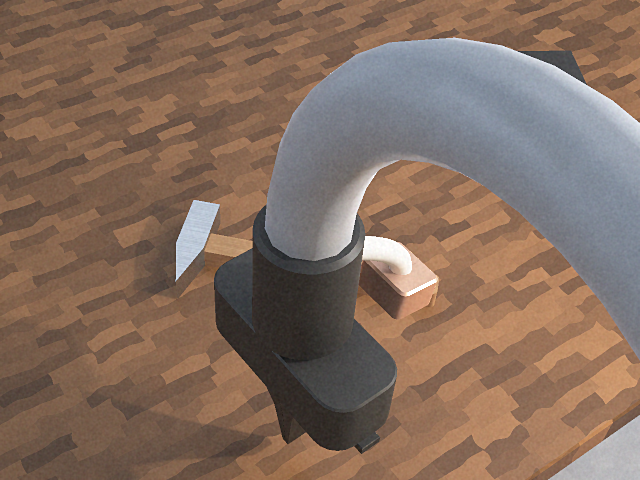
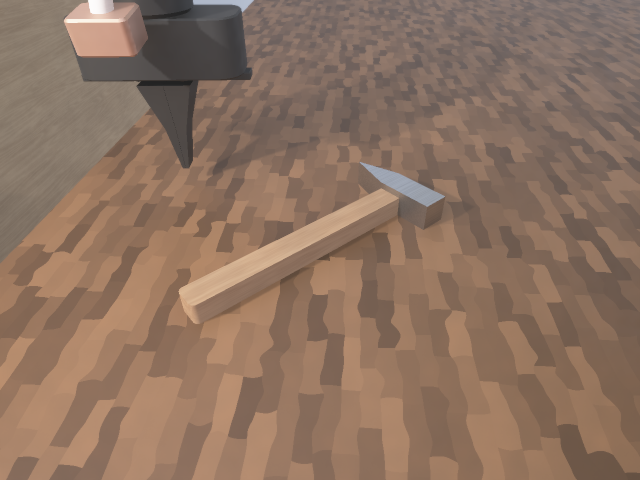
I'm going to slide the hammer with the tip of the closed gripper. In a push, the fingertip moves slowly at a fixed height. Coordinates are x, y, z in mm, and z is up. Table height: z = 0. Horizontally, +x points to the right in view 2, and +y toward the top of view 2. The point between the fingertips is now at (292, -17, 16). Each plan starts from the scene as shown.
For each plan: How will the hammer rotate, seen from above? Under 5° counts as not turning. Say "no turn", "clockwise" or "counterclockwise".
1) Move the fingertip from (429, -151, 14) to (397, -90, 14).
clockwise
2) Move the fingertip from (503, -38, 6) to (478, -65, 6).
no turn
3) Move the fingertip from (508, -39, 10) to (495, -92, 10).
clockwise
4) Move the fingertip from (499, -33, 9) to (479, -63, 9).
no turn
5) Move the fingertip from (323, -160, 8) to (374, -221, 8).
counterclockwise
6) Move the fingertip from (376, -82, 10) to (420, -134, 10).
counterclockwise
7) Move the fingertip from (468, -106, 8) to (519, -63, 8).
counterclockwise
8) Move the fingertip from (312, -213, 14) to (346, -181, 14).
no turn
